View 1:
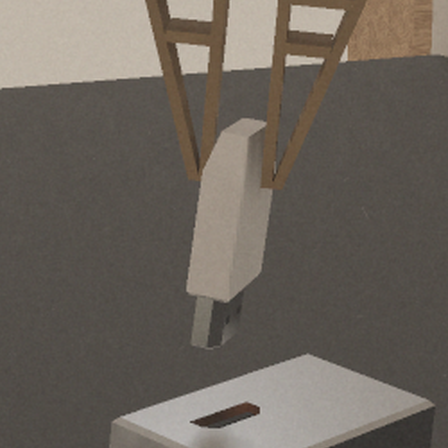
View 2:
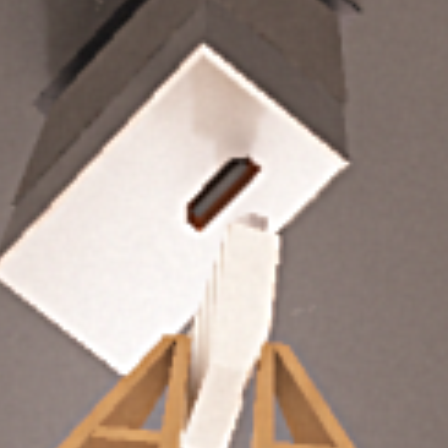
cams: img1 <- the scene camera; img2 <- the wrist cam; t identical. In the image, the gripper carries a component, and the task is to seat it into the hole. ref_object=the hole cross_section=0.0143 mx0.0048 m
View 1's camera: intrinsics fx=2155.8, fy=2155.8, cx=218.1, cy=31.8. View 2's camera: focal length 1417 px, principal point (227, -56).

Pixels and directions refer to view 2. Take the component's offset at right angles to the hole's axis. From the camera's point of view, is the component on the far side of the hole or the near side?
The far side

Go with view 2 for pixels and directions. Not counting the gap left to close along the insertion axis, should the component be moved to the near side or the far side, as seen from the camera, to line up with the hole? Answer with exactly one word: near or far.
near

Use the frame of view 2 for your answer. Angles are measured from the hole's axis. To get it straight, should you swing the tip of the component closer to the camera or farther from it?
farther

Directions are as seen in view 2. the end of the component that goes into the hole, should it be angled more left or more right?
left

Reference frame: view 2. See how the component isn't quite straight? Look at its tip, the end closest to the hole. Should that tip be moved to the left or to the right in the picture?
Left

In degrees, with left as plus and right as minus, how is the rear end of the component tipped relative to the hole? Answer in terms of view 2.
+3°

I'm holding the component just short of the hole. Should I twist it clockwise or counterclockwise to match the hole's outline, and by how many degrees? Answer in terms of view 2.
Clockwise, 24 degrees.

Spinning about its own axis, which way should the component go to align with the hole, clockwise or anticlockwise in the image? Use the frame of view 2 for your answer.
It should go clockwise.

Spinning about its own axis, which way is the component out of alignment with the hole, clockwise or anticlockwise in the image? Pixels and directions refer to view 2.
It's out anticlockwise.

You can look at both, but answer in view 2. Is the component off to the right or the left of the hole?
It's off to the right.

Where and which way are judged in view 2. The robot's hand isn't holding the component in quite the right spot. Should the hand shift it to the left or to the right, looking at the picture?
It should shift it to the left.
